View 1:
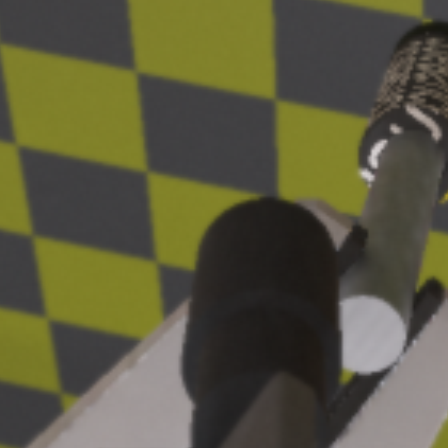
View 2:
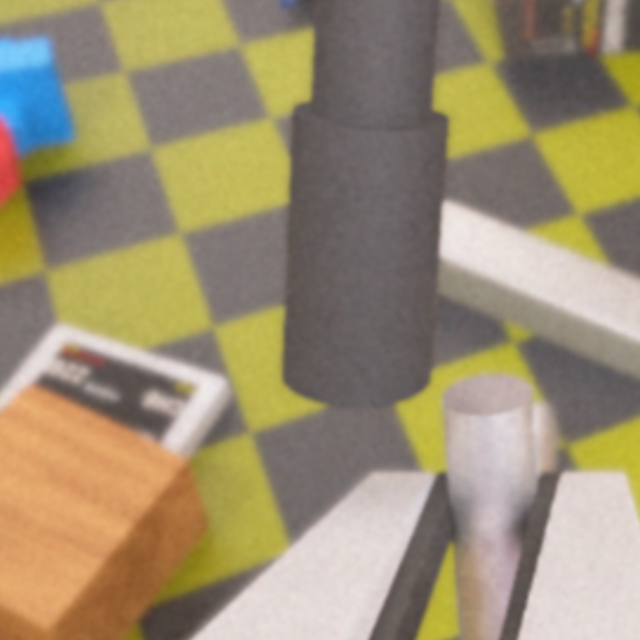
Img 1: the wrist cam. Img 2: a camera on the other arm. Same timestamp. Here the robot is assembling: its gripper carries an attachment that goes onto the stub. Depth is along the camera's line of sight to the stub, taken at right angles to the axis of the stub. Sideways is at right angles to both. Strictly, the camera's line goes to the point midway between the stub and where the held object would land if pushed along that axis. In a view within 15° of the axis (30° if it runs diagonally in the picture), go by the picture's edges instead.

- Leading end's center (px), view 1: (267, 261)
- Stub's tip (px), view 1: (364, 334)
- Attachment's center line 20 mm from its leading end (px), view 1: (263, 344)
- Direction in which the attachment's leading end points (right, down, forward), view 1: [-0.14, -0.26, 0.95]
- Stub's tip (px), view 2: (487, 394)
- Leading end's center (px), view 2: (357, 379)
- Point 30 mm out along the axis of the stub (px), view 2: (468, 64)
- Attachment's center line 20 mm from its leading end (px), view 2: (369, 161)
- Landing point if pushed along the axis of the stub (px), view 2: (358, 389)
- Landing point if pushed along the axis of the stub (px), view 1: (268, 258)

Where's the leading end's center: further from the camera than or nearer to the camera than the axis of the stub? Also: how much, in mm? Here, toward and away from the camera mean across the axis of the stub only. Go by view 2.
4 mm further

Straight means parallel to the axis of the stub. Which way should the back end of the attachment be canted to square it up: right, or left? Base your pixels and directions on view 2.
It should be canted left.

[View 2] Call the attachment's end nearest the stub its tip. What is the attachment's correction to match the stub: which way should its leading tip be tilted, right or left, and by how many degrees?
Right, 7 degrees

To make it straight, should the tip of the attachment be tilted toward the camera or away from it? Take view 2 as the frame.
The tip should be tilted 3° away from the camera.

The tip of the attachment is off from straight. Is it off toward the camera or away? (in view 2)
toward

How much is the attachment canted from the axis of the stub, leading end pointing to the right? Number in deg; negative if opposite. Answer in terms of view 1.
-8
